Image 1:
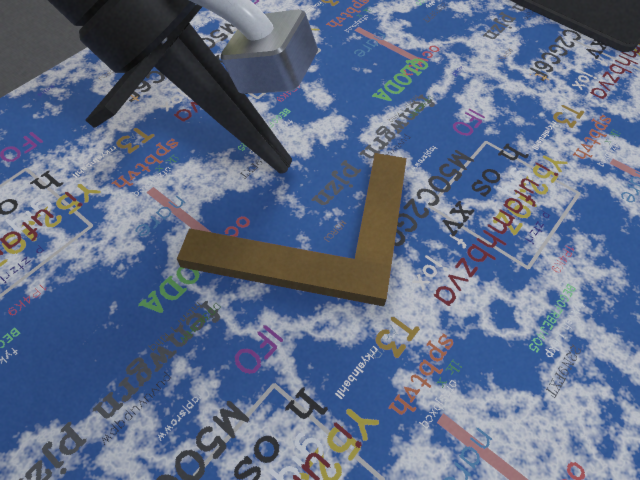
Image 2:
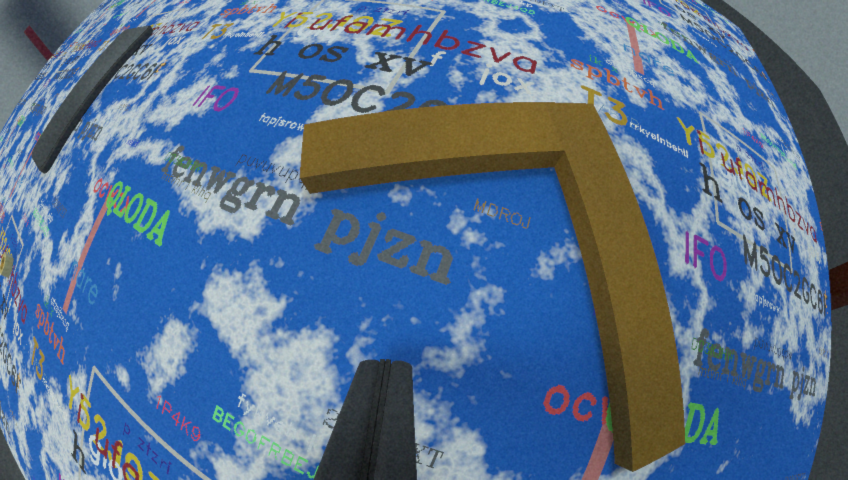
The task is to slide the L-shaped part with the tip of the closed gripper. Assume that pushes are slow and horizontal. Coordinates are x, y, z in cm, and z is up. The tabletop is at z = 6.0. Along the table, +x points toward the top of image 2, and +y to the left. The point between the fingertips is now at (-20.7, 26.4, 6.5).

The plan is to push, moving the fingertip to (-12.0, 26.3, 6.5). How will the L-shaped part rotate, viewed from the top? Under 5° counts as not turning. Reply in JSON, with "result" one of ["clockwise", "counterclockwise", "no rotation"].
{"result": "clockwise"}

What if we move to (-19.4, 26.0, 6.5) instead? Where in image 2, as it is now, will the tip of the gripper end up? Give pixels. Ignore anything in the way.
(402, 319)
